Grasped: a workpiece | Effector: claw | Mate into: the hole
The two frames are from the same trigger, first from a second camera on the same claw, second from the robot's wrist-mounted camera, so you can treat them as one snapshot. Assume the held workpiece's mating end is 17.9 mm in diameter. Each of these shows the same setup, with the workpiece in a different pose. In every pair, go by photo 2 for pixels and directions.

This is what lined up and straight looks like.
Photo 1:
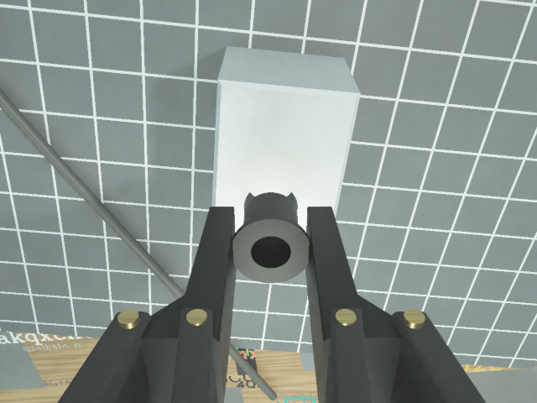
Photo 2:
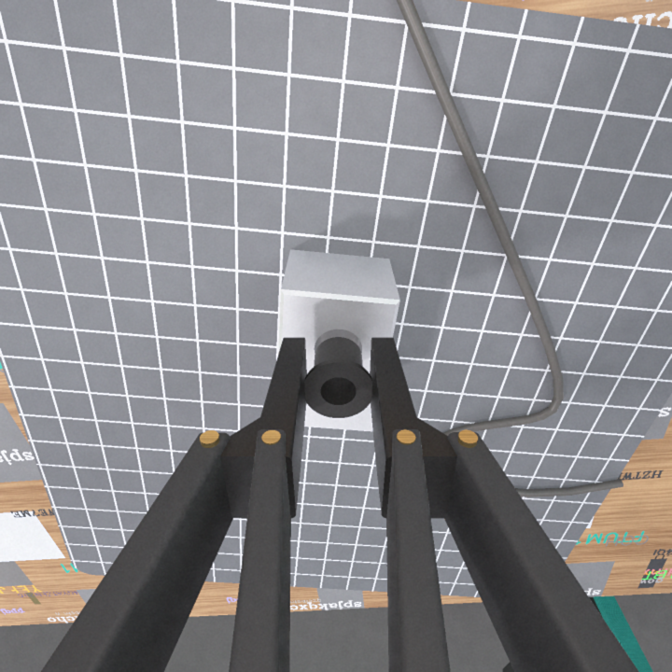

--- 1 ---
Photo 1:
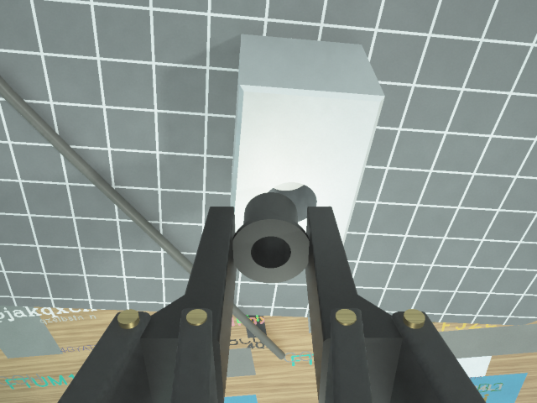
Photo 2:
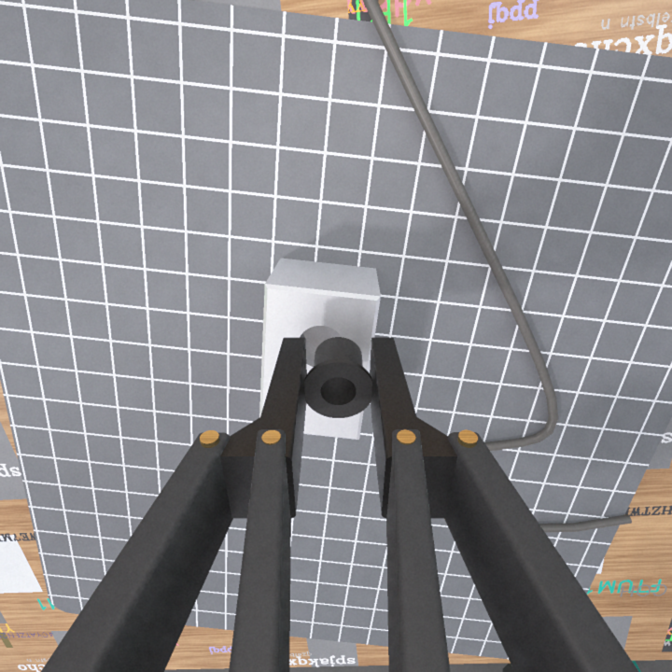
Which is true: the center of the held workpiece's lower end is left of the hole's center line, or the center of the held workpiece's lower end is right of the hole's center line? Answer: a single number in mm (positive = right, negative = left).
7.0
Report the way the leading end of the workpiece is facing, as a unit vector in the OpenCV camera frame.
[0.00, -0.52, 0.86]

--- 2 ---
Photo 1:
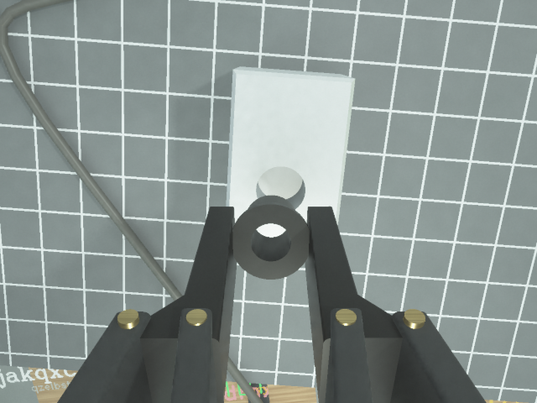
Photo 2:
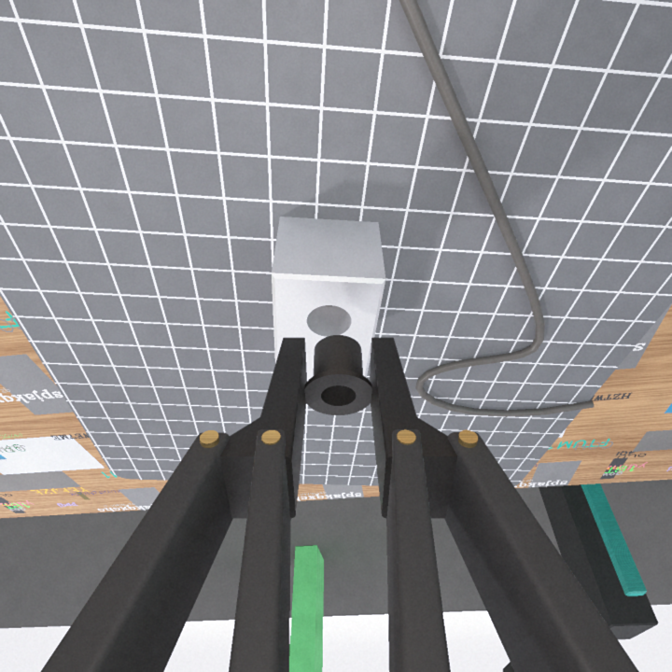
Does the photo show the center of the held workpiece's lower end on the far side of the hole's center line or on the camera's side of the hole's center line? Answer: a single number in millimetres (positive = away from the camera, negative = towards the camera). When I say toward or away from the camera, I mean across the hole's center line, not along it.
-4.8
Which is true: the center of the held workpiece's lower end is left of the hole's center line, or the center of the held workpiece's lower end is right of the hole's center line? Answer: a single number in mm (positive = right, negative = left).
3.4
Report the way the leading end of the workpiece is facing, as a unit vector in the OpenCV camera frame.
[-0.01, -0.72, 0.69]

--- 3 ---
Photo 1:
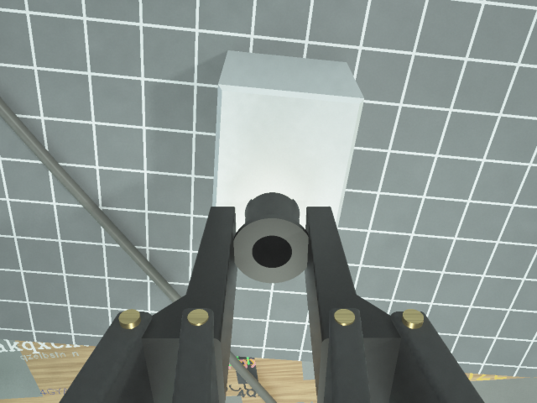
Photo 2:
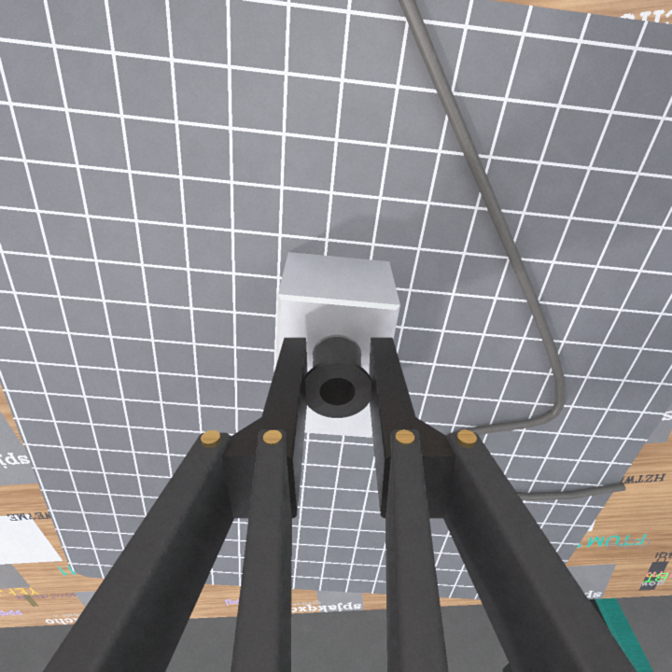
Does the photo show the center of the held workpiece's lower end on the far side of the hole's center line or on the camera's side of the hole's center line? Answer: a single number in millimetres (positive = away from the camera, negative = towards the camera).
0.1
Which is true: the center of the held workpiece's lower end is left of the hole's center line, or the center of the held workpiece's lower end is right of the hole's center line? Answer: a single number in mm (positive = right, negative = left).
0.0
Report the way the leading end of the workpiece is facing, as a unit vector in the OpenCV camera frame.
[-0.01, -0.53, 0.85]

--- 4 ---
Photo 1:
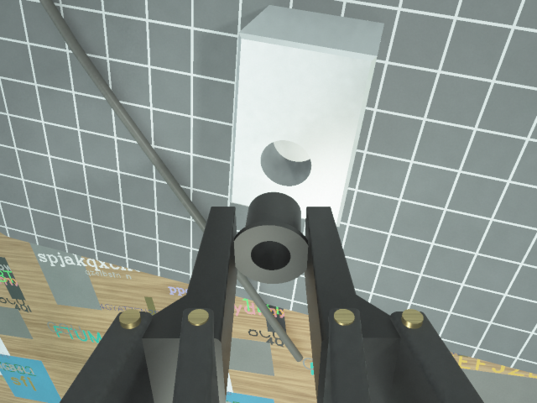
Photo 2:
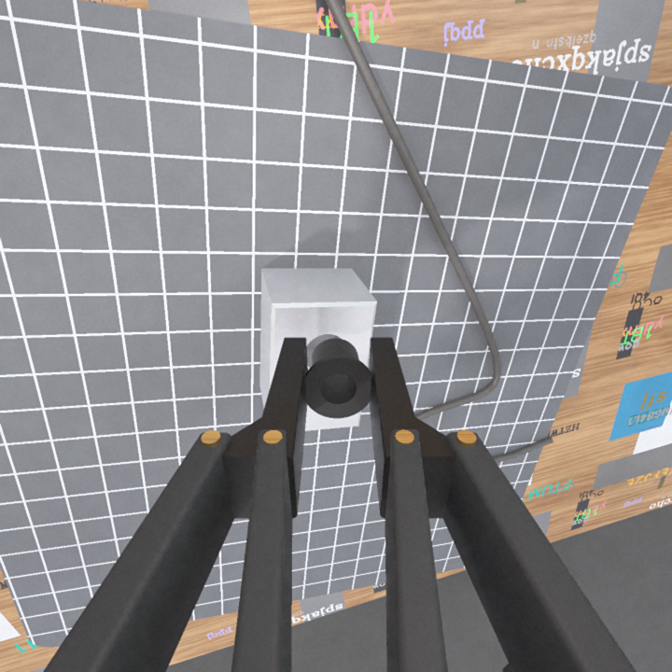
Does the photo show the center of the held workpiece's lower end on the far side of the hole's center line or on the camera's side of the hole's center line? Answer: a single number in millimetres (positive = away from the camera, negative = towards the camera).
-8.4
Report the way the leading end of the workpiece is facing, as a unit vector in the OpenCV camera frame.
[-0.07, -0.43, 0.90]

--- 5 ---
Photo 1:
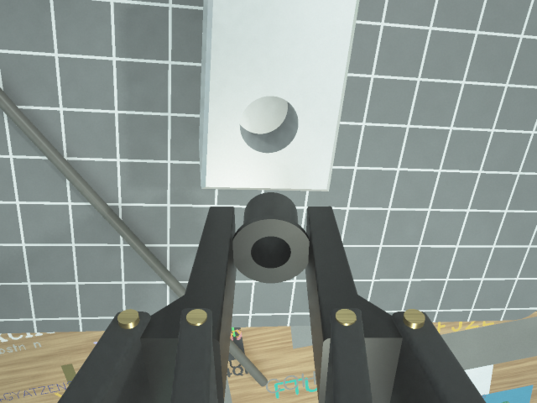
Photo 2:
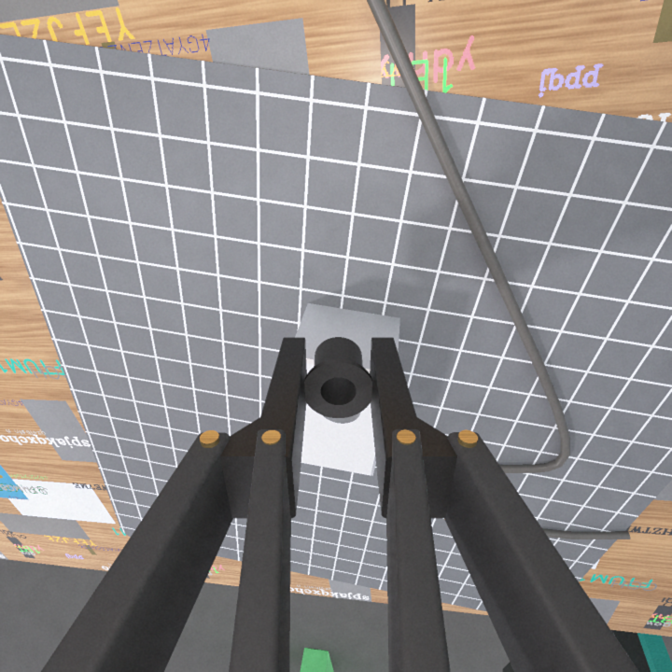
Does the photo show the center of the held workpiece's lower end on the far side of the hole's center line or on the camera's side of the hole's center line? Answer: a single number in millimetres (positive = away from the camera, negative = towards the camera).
-30.1
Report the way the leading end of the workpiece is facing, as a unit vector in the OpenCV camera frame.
[0.00, -0.52, 0.86]
